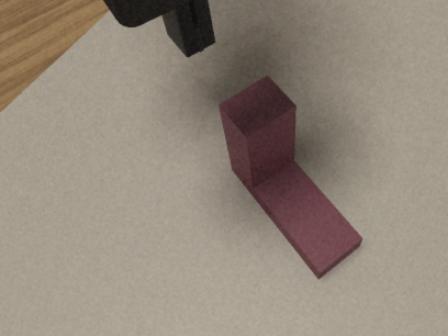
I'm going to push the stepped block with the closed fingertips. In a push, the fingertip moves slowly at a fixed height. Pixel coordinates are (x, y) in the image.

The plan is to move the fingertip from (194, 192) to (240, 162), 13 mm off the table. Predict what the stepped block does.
It slides, and turns clockwise by about 15° (seen from above).
